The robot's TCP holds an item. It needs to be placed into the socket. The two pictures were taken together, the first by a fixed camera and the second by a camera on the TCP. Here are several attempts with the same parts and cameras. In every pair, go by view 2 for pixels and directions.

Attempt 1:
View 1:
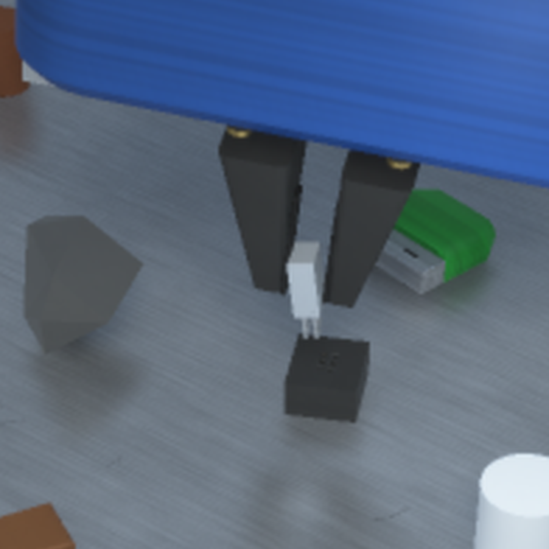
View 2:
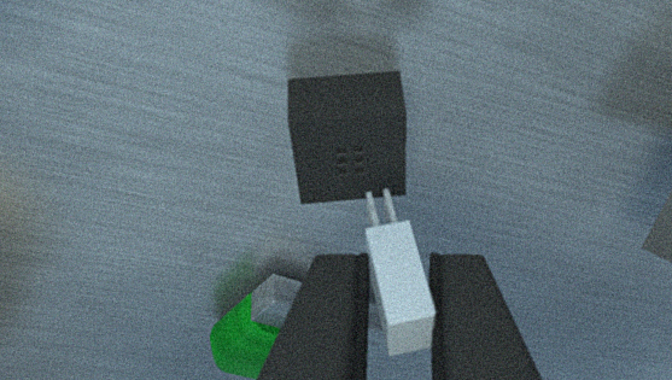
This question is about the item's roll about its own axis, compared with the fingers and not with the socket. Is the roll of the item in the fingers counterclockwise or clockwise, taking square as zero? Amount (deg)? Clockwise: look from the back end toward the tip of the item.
0 degrees

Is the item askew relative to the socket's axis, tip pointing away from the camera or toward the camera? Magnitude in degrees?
1 degree away

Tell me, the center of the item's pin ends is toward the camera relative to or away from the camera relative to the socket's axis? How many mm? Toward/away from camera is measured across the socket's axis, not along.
0.0 mm

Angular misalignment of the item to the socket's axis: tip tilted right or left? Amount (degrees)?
7 degrees left

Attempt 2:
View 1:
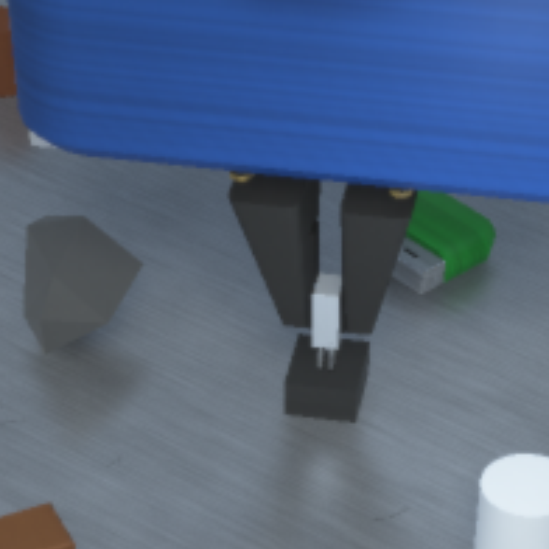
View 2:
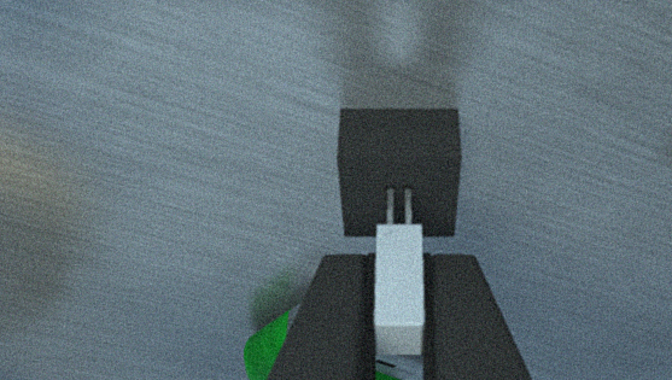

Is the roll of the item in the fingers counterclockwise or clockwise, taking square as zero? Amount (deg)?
0 degrees

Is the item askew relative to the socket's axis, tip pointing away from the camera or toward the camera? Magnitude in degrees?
0 degrees

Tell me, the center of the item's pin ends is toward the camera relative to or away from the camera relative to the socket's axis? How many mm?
0.0 mm

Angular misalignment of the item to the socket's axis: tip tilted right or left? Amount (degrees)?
0 degrees

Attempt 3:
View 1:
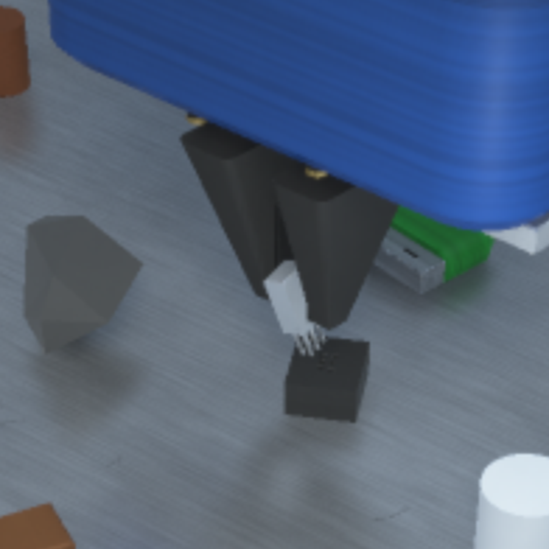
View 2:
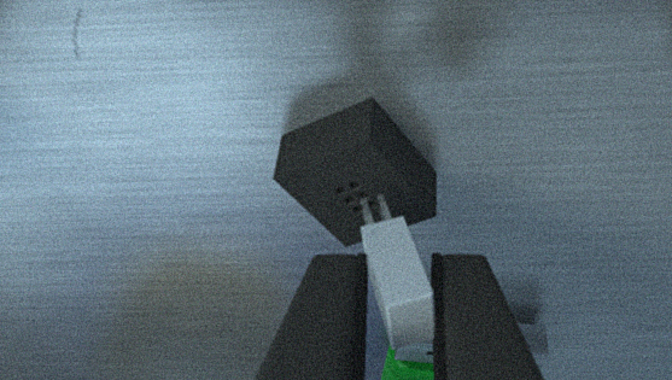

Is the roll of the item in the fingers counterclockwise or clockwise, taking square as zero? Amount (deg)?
5 degrees counterclockwise

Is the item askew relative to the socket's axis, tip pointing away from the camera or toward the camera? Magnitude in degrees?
11 degrees away

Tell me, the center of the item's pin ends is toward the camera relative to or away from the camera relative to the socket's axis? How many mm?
1.8 mm toward

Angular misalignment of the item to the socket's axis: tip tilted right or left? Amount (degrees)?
16 degrees left

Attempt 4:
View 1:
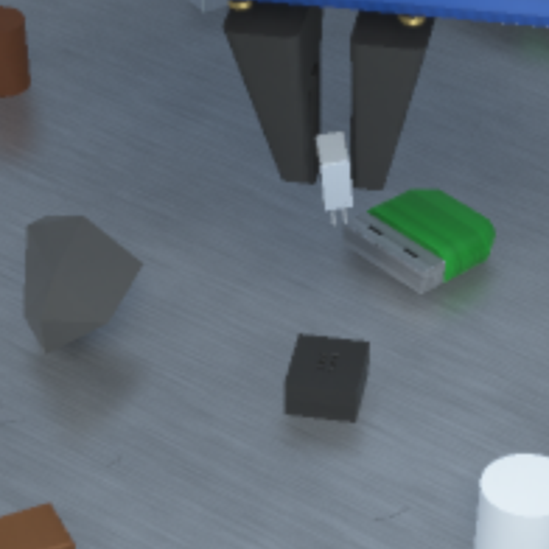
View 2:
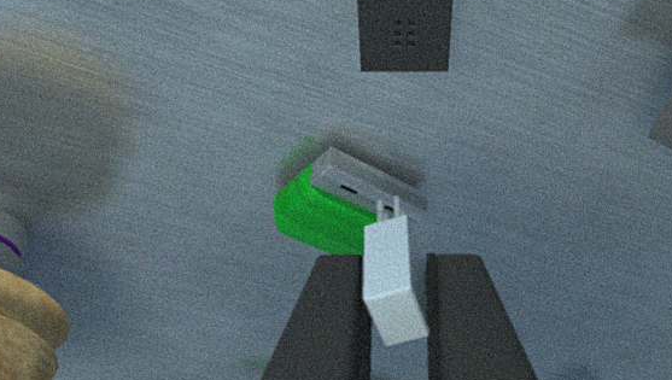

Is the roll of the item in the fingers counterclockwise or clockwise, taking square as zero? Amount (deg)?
18 degrees counterclockwise

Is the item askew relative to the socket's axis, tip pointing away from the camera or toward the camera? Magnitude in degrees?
18 degrees away

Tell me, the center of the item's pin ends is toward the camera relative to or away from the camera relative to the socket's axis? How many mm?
0.3 mm toward

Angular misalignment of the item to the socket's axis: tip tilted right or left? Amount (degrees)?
2 degrees left

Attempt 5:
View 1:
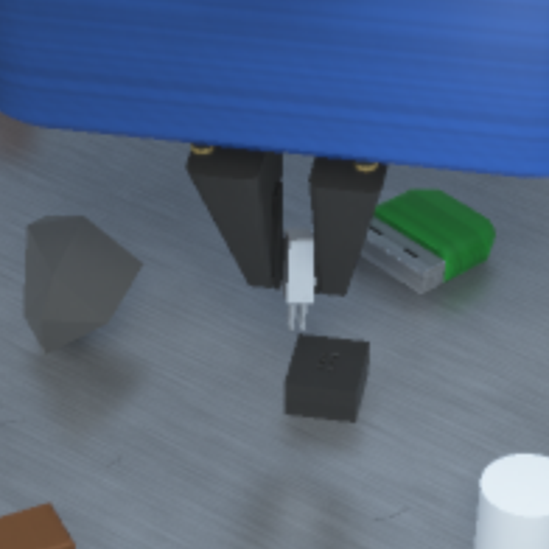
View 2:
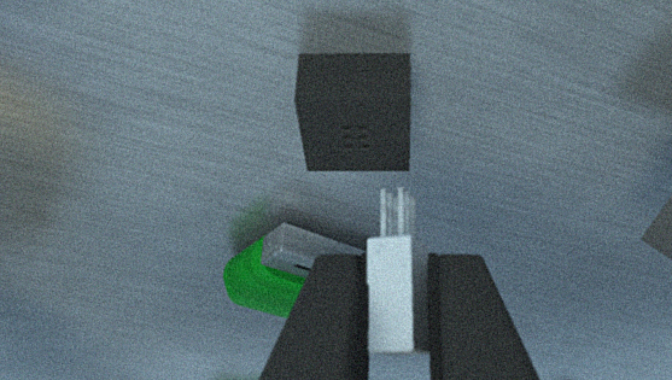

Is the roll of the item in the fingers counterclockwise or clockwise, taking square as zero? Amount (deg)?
18 degrees counterclockwise

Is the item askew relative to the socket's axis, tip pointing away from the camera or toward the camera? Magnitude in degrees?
16 degrees toward

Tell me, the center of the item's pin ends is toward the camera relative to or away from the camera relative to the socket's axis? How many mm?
4.9 mm toward

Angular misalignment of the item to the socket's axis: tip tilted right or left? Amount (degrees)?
1 degree left
